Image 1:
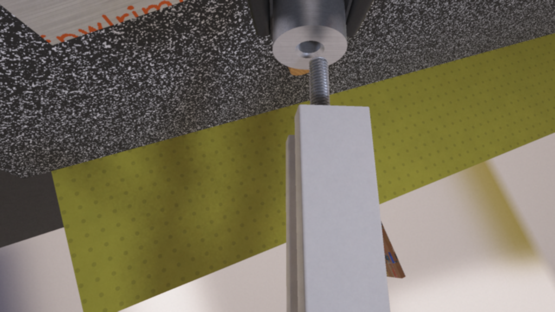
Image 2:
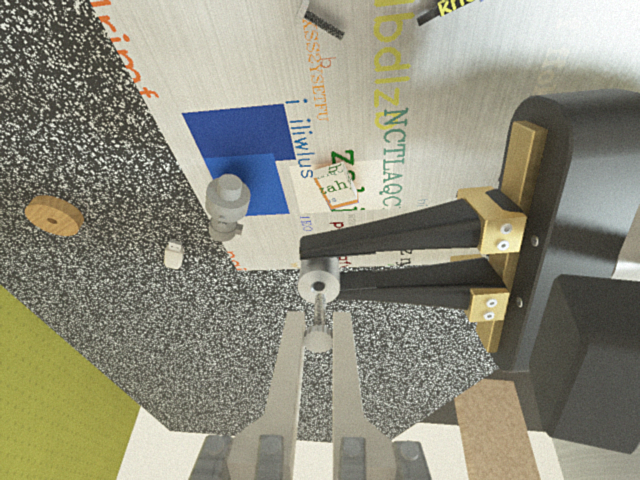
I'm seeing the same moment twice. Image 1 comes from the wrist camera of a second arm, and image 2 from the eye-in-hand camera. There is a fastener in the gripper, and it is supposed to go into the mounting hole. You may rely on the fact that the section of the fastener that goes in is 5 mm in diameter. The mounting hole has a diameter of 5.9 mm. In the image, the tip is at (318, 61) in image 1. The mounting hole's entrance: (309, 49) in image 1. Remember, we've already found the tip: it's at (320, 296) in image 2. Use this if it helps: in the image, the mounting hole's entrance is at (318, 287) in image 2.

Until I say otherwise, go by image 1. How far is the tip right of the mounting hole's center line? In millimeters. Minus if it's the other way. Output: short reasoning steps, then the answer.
Tip at (318, 61), mounting hole at (309, 49)
Gap along the axis ≈ 4.0 mm
Pushed straight in, it lands at (317, 48)
Its miss has a component of 8.4 px right
Scale that way ≈ 3.84 px/mm
Offset = 8.4 / 3.84 = 2.2 mm
=> 2.2
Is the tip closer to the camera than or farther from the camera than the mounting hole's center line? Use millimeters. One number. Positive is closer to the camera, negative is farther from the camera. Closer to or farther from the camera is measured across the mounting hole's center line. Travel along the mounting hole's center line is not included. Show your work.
Image 1: tip at (318, 61), mounting hole at (309, 49)
Image 2: tip at (320, 296), mounting hole at (318, 287)
Let g be the gap along the axis, d the offset away from image 1's camera, and s the offset to the right in image 1
s ≈ 2.2 mm
In image 1 it looks 3.0 mm out along the axis: 0.83 g + 0.56 d - 0.01 s = 3.0
In image 2 it looks 1.1 mm across the axis (right is positive): -0.97 d + 0.26 s = 1.1
Solving: g = 4.0 mm, d = -0.5 mm
=> 0.5
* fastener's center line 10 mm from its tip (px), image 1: (319, 96)
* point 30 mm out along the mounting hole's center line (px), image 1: (312, 159)
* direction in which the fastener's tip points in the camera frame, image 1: [0.00, -0.96, 0.27]
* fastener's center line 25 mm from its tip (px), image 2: (318, 337)
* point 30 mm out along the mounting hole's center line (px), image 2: (315, 335)
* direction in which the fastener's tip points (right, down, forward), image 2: [0.03, -0.50, 0.86]
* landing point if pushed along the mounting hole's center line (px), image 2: (320, 291)
